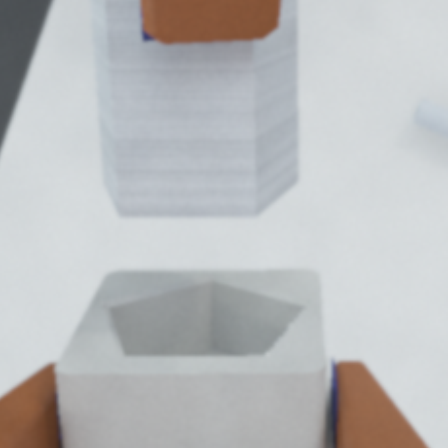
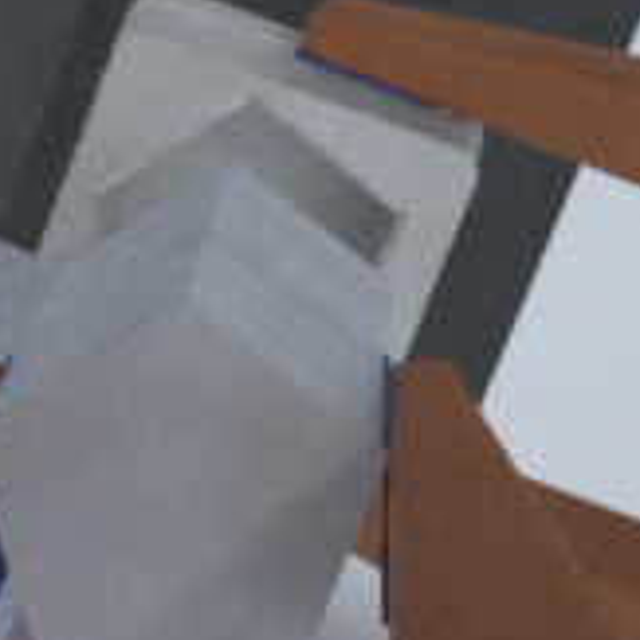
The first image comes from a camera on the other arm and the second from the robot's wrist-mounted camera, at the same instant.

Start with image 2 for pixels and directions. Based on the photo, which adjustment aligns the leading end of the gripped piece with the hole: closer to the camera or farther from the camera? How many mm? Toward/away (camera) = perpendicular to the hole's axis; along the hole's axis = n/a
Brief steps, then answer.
Image 2: leading end at (225, 323), hole at (242, 257)
Image 1: leading end at (197, 191), hole at (203, 314)
Let g be the gap along the axis, d the offset away from image 2's camera, and s the offset to the right in image 2
s ≈ 0.0 mm
In image 2 it looks 7.0 mm out along the axis: 0.31 g + 0.95 d = 7.0
In image 1 it looks 20.2 mm out along the axis: 0.92 g - 0.4 s = 20.2
Solving: g = 22.0 mm, d = 0.2 mm
Answer: closer, 0.2 mm
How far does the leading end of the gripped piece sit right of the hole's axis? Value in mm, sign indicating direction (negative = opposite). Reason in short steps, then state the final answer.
Leading end at (225, 323), hole at (242, 257)
Gap along the axis ≈ 22.0 mm
Pushed straight in, it lands at (243, 257)
Its miss has a component of 0.3 px right
Scale that way ≈ 8.83 px/mm
Offset = 0.3 / 8.83 = 0.0 mm
Answer: 0.0
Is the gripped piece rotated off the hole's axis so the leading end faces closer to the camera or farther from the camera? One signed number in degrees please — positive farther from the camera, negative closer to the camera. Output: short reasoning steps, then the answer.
Leading end at (225, 323)
30 mm back along its center line: (194, 441)
If it were straight, that would be at (195, 441)
The difference has a component of 0.6 px farther from the camera
At about 10.86 px/mm, that's 0.6 / 10.86 = 0.1 mm
Its tail end leans asin(0.1 / 30) = 0° that way
Answer: 0
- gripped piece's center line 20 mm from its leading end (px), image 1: (193, 69)
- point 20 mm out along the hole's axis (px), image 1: (198, 203)
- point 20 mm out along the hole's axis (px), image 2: (227, 316)
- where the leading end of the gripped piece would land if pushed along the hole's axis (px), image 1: (202, 314)
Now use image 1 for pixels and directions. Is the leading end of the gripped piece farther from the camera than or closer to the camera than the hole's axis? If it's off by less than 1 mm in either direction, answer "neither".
neither
